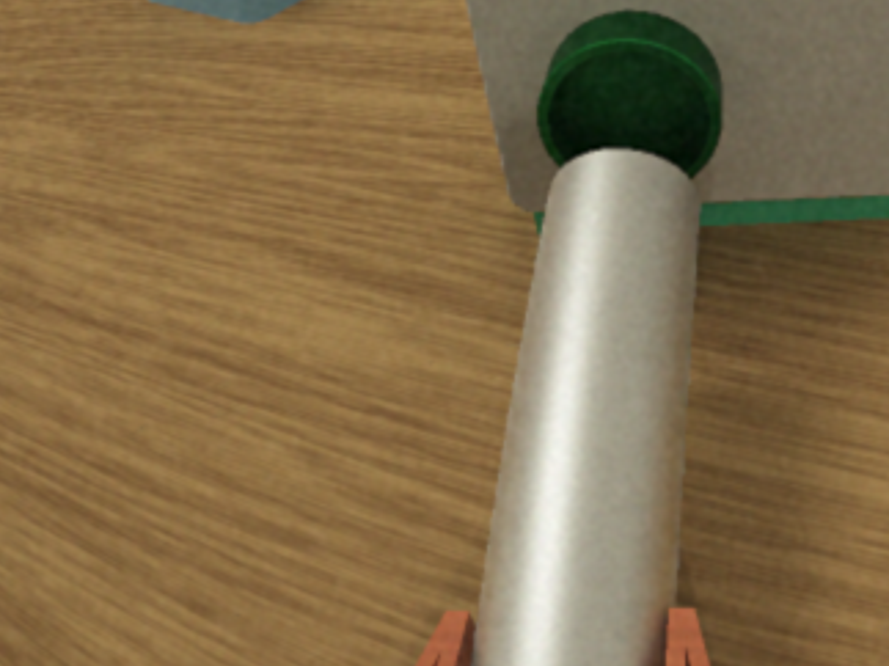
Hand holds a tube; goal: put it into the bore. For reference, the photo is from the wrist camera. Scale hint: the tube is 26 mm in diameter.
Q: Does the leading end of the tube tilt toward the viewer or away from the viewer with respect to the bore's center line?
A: Toward
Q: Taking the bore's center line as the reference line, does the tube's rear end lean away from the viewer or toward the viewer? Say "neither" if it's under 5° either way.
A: Away
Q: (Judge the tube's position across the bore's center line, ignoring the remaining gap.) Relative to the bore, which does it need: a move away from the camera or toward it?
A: toward
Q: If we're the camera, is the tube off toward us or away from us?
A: away from us
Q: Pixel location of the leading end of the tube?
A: (624, 203)
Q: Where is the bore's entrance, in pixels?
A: (628, 123)
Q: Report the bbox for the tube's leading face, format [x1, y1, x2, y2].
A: [549, 149, 699, 250]
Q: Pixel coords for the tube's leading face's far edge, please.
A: (617, 250)
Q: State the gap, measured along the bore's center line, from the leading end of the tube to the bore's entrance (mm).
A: 14.8 mm
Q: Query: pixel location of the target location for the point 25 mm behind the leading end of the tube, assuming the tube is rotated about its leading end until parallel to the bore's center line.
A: (611, 299)
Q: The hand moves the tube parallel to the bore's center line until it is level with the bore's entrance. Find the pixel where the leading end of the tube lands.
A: (631, 156)
